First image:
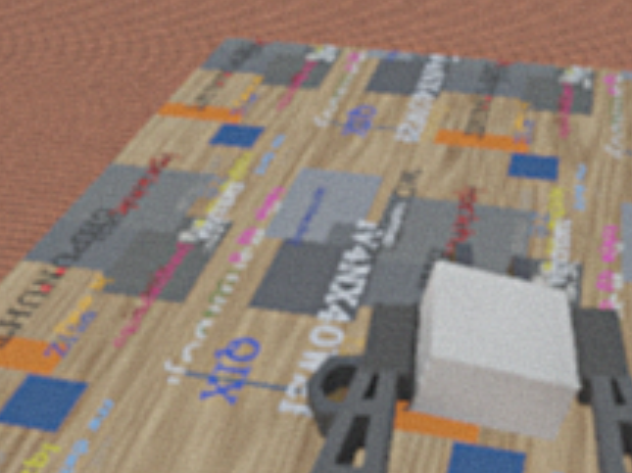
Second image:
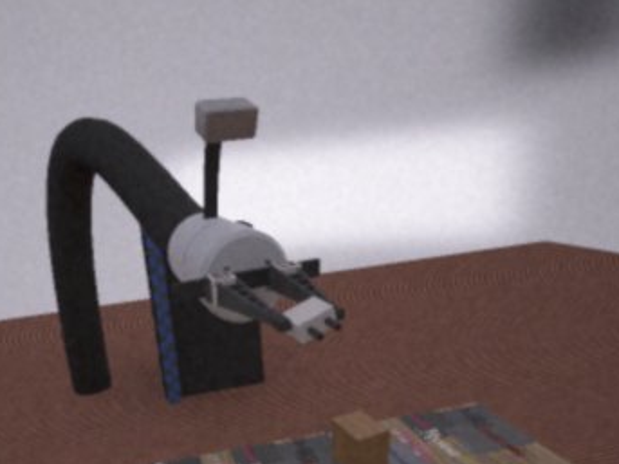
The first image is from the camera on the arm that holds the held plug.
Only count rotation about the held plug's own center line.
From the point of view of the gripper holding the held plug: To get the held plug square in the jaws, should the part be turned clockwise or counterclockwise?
Counterclockwise
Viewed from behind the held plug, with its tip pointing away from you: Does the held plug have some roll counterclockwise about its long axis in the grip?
No
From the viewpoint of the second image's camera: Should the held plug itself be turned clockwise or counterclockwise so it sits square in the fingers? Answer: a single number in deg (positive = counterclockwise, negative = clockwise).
-17
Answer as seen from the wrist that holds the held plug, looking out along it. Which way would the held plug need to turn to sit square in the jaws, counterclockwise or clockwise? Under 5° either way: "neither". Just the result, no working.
Counterclockwise
